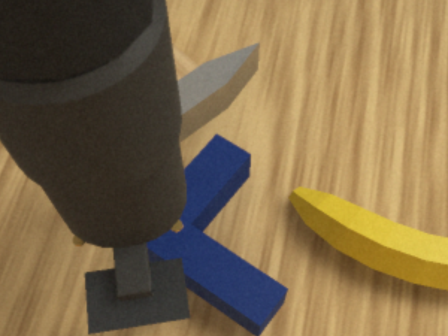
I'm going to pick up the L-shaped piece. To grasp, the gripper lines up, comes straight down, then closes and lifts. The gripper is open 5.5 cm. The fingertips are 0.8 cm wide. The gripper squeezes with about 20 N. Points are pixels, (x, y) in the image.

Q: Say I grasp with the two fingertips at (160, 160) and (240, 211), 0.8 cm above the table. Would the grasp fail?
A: No.
